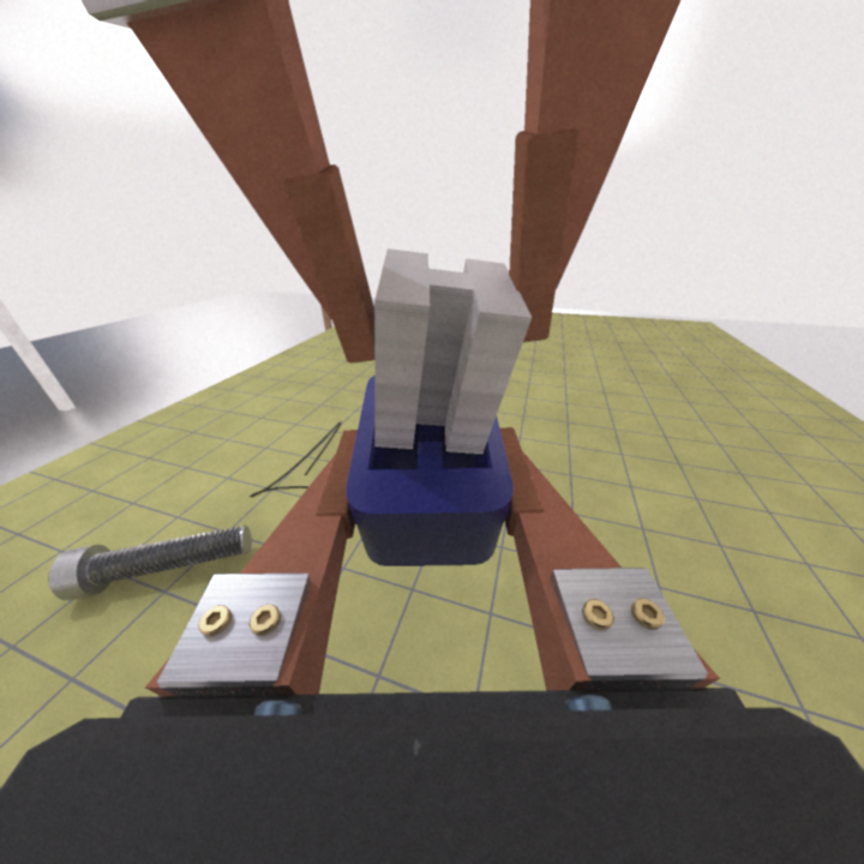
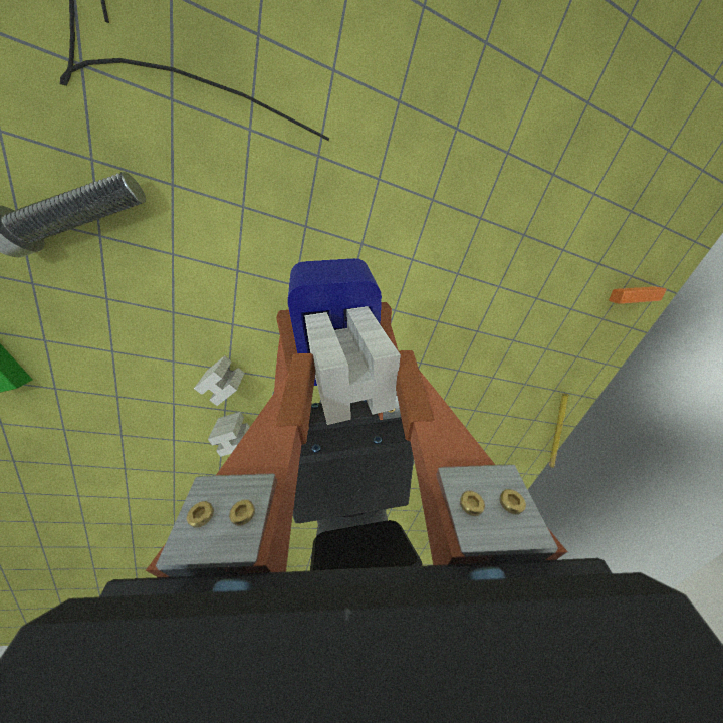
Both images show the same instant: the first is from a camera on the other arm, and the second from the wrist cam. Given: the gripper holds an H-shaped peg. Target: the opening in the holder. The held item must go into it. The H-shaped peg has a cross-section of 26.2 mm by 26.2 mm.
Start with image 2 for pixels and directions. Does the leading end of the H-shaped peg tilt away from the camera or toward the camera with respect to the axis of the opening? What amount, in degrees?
toward, 0.7°
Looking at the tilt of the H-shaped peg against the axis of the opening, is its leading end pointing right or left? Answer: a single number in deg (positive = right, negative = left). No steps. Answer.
-7.3
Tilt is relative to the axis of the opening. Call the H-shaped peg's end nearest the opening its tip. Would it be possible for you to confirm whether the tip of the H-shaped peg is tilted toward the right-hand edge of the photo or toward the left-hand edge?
It is tilted toward the left-hand edge.
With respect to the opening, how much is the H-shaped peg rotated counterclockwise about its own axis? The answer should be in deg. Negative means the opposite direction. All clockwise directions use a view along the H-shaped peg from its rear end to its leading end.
0.0
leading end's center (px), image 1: (428, 413)
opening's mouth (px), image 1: (429, 425)
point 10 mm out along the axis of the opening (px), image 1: (429, 396)
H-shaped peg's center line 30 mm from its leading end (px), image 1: (446, 304)
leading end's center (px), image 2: (338, 337)
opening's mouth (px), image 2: (338, 339)
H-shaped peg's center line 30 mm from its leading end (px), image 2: (357, 382)
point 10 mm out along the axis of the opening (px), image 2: (341, 352)
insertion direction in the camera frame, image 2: [-0.15, -0.63, 0.76]
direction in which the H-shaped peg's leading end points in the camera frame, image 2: [-0.28, -0.62, 0.74]
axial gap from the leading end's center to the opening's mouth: 0.22 cm
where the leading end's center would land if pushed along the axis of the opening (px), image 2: (338, 335)
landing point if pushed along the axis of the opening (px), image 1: (429, 419)
